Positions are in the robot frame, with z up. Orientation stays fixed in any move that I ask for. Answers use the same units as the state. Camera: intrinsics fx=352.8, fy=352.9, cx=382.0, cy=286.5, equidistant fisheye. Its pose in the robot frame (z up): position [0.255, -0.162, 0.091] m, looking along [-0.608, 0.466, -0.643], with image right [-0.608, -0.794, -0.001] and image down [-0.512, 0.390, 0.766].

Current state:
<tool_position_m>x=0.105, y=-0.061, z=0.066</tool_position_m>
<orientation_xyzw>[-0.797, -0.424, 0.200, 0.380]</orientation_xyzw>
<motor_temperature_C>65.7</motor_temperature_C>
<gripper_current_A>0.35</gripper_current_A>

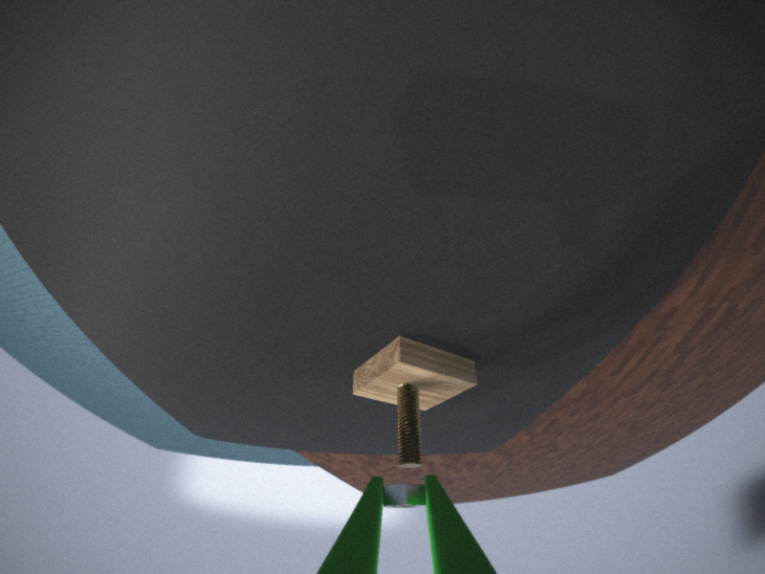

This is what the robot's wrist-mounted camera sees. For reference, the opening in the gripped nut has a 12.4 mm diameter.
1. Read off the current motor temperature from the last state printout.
65.7 C
